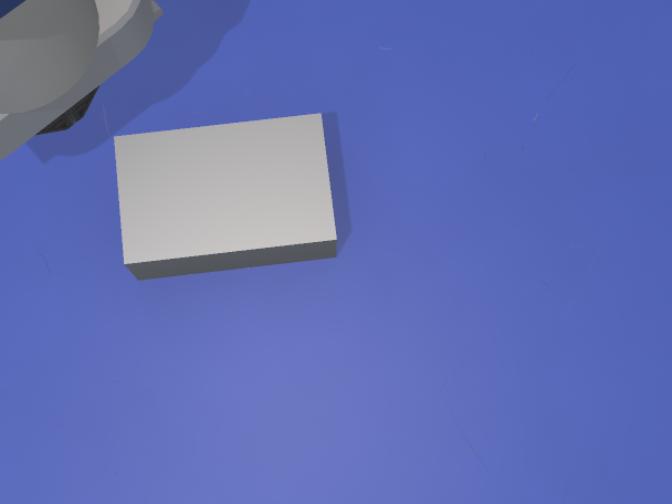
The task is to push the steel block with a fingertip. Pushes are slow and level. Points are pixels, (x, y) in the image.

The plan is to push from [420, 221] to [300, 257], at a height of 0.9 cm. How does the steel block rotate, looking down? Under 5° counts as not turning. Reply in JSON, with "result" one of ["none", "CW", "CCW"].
{"result": "CW"}
